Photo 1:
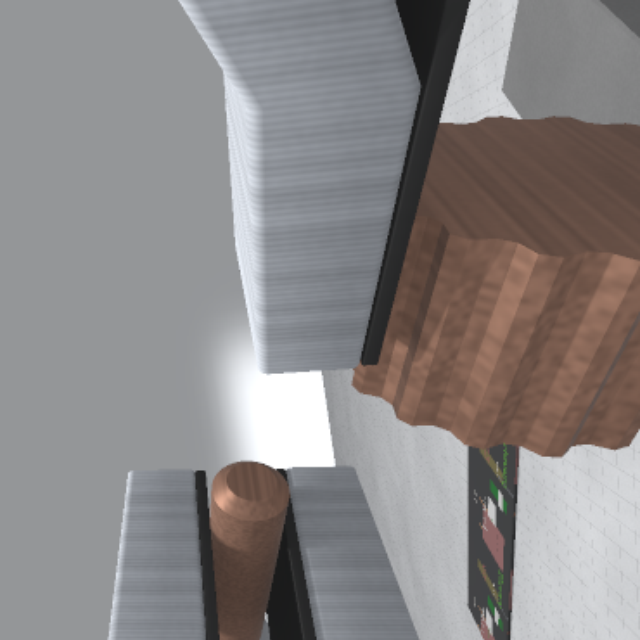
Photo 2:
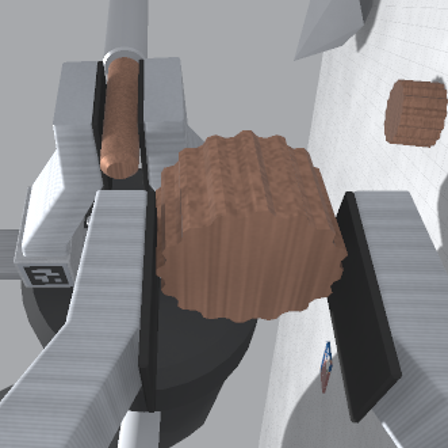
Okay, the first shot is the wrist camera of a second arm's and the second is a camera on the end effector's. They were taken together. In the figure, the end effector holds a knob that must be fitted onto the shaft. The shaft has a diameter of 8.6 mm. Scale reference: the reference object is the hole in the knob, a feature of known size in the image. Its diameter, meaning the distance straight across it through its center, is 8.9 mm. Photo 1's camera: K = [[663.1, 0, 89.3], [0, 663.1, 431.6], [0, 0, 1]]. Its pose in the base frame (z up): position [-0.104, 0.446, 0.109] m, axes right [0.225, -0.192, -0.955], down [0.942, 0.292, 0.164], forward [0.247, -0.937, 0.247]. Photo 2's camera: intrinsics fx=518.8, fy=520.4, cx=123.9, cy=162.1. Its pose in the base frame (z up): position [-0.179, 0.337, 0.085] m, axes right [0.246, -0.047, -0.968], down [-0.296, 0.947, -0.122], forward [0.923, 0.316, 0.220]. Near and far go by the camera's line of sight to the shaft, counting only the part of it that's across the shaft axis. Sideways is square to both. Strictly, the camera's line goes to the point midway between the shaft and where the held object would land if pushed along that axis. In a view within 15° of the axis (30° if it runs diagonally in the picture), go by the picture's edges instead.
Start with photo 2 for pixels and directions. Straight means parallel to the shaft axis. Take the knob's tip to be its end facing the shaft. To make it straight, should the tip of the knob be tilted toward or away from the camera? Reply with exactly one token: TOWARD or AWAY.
TOWARD
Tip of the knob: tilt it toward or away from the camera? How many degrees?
Toward, 5°
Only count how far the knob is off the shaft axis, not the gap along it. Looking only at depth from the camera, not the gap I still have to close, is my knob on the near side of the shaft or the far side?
It's on the near side.
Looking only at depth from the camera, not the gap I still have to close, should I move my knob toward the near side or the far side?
Toward the far side.
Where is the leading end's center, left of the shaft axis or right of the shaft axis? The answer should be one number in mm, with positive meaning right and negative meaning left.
23.5
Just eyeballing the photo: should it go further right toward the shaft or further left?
It should go further left.
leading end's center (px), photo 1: (490, 352)
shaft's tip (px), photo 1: (251, 481)
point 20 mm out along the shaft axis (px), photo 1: (270, 340)
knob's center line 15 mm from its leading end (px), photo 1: (544, 209)
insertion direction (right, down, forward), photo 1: [0.09, 0.68, 0.73]
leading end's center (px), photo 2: (236, 193)
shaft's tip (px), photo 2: (119, 171)
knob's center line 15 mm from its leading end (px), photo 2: (247, 258)
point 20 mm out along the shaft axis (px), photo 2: (114, 250)
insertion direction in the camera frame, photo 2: [0.04, -0.75, 0.66]
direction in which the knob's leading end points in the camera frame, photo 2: [0.04, -0.68, 0.73]
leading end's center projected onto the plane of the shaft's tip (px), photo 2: (230, 147)
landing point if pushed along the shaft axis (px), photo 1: (454, 433)
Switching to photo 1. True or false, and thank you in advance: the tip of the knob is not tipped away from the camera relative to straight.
True
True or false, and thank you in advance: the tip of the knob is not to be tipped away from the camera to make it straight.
False
